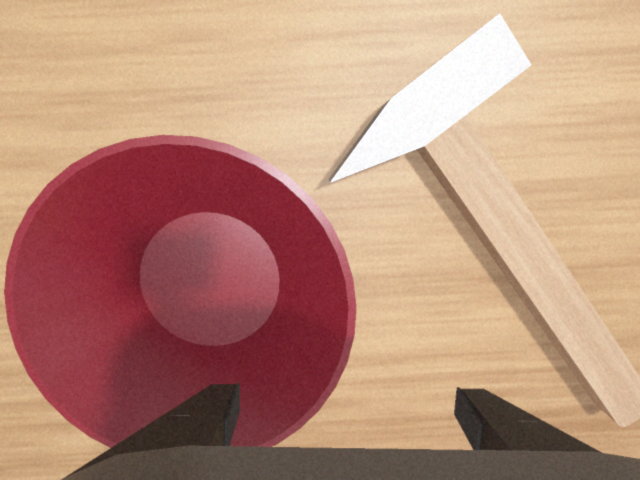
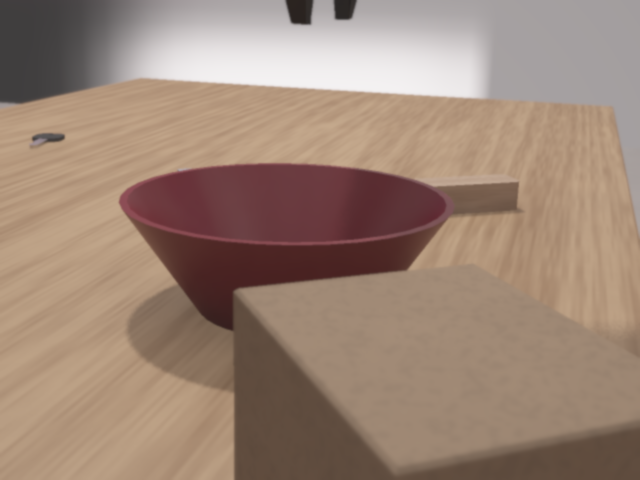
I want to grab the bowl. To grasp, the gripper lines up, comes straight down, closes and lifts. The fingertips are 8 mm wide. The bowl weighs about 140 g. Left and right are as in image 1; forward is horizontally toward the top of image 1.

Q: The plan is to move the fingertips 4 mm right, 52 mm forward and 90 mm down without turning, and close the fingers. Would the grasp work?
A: No

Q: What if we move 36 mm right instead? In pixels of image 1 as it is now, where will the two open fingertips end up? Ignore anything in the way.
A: (384, 395) and (596, 399)
